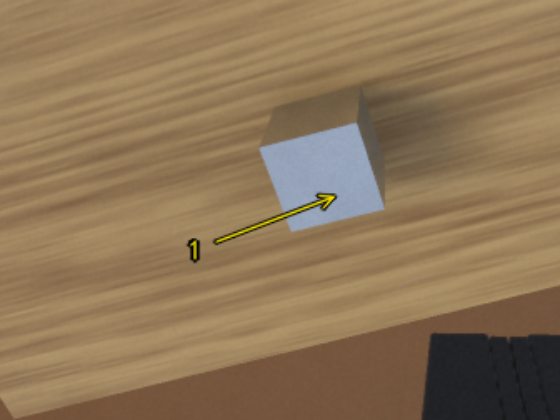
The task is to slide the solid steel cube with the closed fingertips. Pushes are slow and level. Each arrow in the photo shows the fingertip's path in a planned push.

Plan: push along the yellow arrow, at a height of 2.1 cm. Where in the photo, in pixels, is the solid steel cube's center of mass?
[327, 155]

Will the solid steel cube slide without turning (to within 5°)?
No
